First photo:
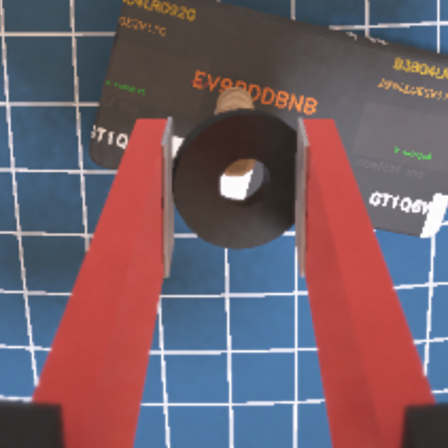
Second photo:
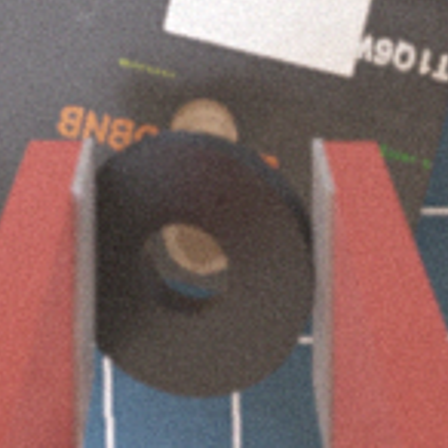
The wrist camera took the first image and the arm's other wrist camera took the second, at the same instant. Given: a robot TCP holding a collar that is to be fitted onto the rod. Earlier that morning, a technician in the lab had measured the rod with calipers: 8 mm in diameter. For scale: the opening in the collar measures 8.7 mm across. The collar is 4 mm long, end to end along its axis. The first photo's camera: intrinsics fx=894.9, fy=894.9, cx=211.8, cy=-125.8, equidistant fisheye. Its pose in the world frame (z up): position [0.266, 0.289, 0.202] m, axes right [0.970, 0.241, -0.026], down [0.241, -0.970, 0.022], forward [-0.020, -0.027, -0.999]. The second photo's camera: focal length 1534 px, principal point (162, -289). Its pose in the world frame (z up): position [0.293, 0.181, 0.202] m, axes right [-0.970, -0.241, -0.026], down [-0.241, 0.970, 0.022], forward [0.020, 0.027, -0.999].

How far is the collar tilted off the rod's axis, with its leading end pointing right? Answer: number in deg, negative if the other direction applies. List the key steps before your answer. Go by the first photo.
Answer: Leading end at (239, 175)
10 mm back along its center line: (254, 194)
If it were straight, that would be at (239, 196)
The difference has a component of 15.2 px right
At about 6.14 px/mm, that's 15.2 / 6.14 = 2.5 mm
Its tail end leans asin(2.5 / 10) = 14° that way, so its leading end points left
Answer: -14

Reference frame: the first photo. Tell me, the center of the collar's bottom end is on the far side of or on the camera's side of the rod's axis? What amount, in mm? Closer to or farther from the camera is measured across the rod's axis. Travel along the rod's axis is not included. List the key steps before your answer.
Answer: The first photo: leading end at (239, 175), rod at (234, 159)
The second photo: leading end at (194, 253), rod at (203, 238)
Let g be the gap along the axis, d the offset away from the first photo's camera, and s the offset to the right in the first photo
s ≈ 0.9 mm
In the first photo it looks 2.9 mm out along the axis: 0.33 g + 0.94 d - 0.01 s = 2.9
In the second photo it looks 1.4 mm out along the axis: 0.35 g - 0.94 d = 1.4
Solving: g = 6.3 mm, d = 0.9 mm
Answer: 0.9 mm to the far side

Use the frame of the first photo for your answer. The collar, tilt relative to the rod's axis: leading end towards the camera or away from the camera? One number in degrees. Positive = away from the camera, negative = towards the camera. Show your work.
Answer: Leading end at (239, 175)
10 mm back along its center line: (254, 194)
If it were straight, that would be at (239, 196)
The difference has a component of 1.8 px towards the camera
At about 5.58 px/mm, that's 1.8 / 5.58 = 0.3 mm
Its tail end leans asin(0.3 / 10) = 2° that way, so its leading end points away from the camera
Answer: +2

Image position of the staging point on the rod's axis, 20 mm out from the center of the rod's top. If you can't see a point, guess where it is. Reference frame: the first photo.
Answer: (234, 200)

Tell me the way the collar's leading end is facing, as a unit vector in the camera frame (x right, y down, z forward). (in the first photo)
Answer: [-0.22, 0.01, 0.97]

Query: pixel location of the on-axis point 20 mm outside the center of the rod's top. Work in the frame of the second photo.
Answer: (204, 320)

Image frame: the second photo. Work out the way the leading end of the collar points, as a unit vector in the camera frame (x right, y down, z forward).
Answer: [0.27, -0.06, 0.96]

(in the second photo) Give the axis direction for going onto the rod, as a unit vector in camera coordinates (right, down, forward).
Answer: [0.03, -0.02, 1.00]

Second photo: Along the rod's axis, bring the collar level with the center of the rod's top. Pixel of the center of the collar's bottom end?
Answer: (195, 230)

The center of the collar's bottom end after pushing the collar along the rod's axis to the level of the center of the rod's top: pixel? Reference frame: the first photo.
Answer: (239, 163)
